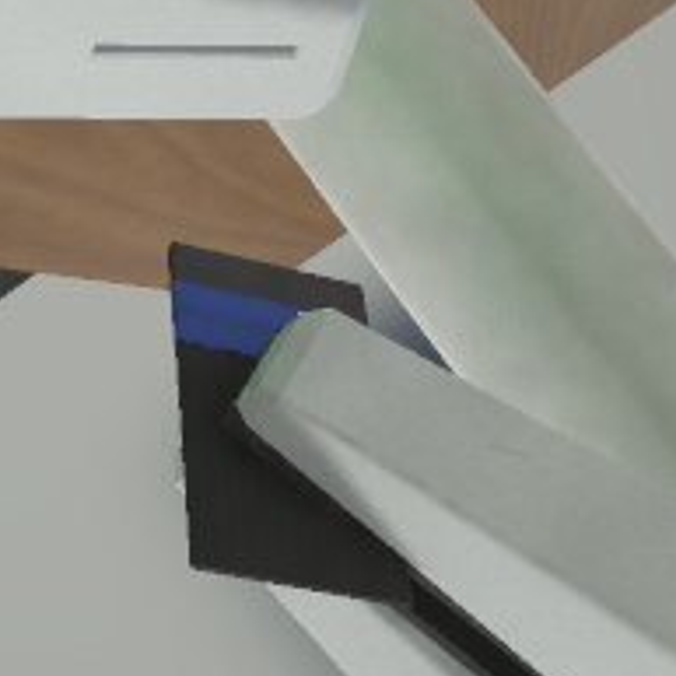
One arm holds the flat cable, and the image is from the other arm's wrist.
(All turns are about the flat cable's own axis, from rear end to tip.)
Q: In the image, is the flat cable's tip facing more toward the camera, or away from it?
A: Away
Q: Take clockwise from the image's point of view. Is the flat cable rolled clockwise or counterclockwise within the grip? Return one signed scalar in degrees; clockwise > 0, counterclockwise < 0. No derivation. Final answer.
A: -6
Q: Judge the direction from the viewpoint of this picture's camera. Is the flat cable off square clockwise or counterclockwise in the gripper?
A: Counterclockwise
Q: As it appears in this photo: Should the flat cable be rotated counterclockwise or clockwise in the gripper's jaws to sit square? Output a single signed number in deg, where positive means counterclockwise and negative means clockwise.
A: -6
